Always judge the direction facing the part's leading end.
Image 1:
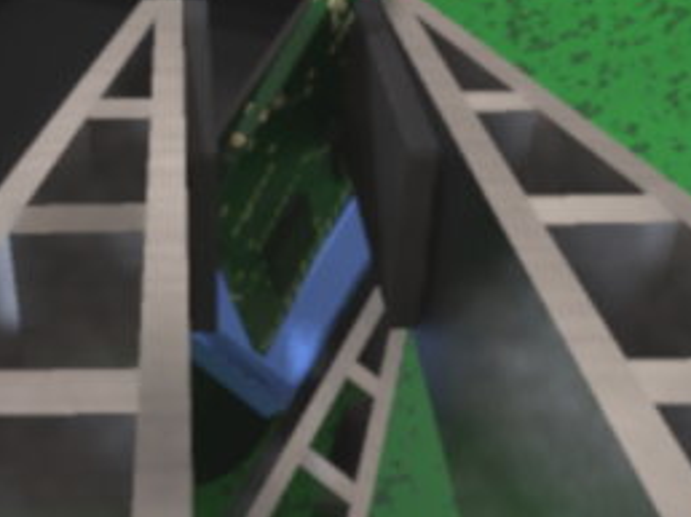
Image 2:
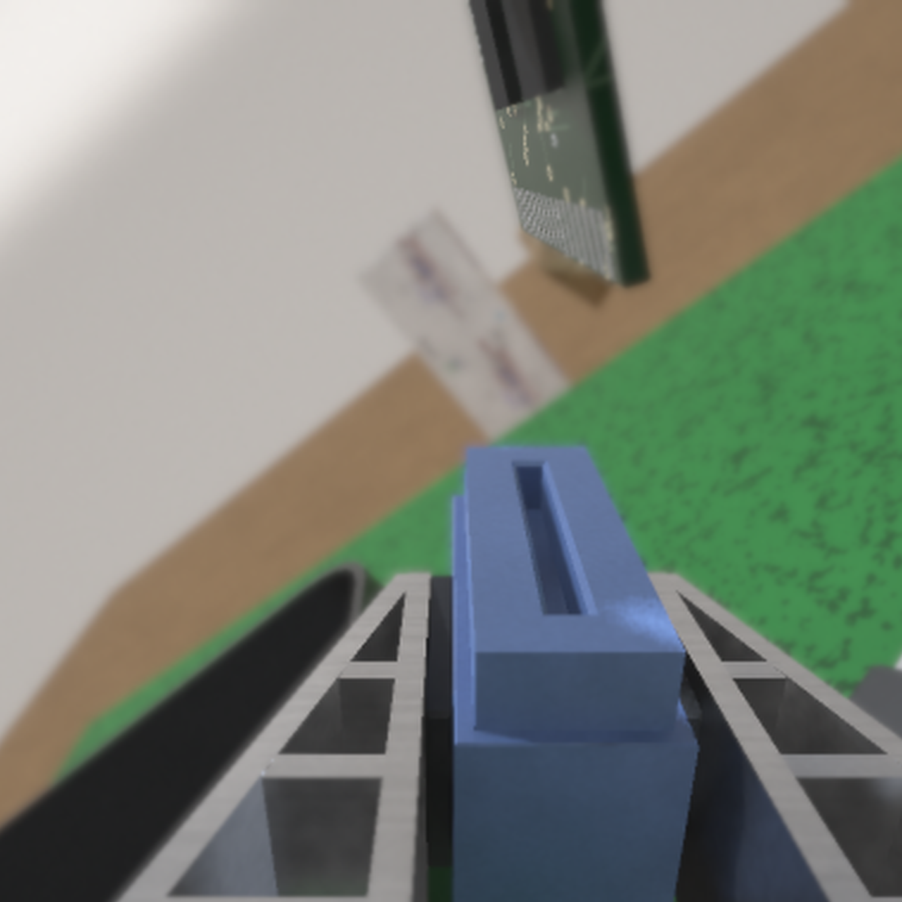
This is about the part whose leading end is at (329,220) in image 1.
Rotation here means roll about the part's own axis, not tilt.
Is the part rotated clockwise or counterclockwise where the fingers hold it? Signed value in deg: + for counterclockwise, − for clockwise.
33

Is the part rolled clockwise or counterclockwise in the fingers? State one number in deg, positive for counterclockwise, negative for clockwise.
33

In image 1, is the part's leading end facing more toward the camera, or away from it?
away
